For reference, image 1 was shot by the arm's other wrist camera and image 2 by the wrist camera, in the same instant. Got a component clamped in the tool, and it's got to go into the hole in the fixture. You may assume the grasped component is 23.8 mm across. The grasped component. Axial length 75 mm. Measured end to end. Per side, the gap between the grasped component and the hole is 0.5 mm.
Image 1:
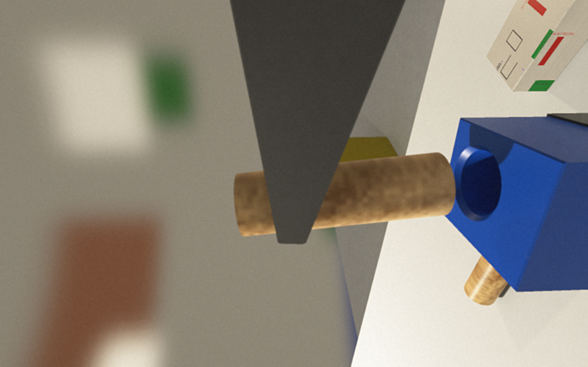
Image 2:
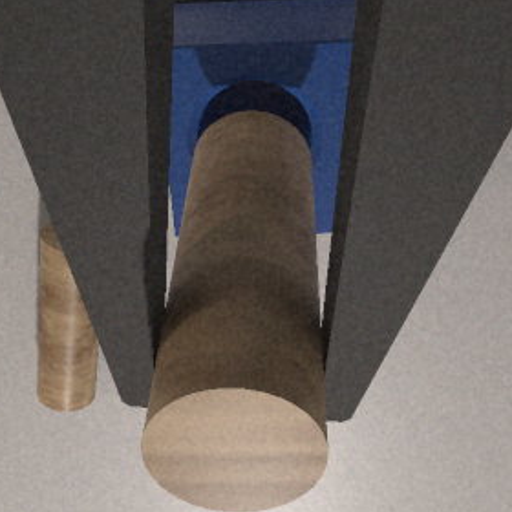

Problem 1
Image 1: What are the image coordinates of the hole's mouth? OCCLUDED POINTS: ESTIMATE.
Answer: (474, 183)
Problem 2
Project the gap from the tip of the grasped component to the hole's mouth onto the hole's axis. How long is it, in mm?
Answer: 13.7 mm
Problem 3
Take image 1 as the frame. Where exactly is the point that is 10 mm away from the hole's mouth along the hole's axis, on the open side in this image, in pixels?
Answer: (448, 183)
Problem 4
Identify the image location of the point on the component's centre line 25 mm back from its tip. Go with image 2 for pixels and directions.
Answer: (247, 236)
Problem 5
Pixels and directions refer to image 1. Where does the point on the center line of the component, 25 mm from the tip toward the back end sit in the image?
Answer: (372, 190)
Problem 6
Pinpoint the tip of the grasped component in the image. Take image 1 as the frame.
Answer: (438, 183)
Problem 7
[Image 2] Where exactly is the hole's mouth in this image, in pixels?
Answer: (254, 140)
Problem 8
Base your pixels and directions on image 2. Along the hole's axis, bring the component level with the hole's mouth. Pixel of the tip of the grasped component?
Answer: (254, 140)
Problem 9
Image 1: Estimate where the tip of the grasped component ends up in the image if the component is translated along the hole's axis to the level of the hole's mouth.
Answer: (474, 183)
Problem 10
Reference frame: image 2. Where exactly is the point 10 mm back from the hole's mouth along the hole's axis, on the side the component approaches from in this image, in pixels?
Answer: (252, 159)
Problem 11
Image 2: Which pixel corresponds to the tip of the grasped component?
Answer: (252, 166)
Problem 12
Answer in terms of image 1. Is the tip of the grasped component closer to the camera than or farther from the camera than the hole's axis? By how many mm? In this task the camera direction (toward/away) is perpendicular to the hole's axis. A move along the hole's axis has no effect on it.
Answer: 0.0 mm
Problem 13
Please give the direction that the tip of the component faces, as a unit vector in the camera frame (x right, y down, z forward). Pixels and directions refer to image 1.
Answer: [0.99, -0.11, -0.01]
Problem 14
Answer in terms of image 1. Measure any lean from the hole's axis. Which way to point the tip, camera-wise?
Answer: Away from the camera.
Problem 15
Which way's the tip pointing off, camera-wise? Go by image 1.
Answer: Toward the camera.
